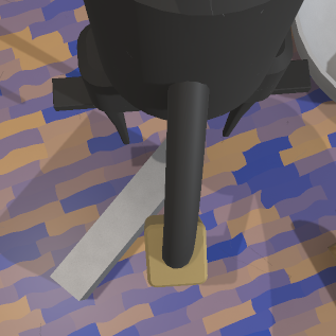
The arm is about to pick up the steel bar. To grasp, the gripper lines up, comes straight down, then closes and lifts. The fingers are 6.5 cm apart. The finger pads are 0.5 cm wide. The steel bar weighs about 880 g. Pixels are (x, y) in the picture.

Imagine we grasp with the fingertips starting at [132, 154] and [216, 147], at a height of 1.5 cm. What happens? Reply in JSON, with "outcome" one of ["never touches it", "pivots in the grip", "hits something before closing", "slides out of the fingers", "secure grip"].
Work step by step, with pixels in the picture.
Way in: clear.
The fingers overlap it by 1.7 cm from their tips.
They meet a corner or a slope.
That's too steep for friction to hold.
Answer: {"outcome": "slides out of the fingers"}
